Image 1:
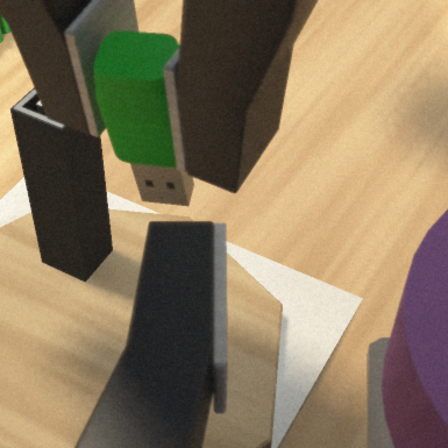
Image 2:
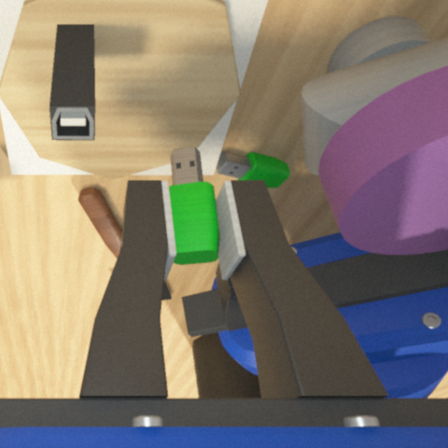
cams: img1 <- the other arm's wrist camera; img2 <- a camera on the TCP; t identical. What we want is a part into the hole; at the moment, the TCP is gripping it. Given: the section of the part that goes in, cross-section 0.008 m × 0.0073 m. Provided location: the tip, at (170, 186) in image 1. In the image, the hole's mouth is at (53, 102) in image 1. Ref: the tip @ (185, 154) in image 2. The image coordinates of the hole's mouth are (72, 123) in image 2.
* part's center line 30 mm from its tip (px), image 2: (194, 255)
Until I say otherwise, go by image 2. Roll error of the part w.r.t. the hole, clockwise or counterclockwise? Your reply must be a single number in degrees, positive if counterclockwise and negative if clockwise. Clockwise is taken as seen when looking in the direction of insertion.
+17
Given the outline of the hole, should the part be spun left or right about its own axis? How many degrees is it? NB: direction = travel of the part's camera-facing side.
right, 17°
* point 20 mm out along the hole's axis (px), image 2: (70, 178)
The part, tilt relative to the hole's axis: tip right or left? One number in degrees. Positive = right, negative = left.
+3
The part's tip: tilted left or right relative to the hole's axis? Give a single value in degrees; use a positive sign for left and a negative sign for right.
-3
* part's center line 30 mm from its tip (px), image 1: (136, 57)
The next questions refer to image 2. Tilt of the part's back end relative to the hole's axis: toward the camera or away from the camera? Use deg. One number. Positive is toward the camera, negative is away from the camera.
-13
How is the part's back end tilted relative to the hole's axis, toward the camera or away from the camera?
away
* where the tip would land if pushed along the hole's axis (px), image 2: (184, 151)
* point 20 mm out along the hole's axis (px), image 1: (38, 5)
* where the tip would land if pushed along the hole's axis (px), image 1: (170, 191)
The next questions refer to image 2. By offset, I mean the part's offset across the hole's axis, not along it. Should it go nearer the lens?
Yes
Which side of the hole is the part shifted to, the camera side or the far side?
The far side, 14 mm.
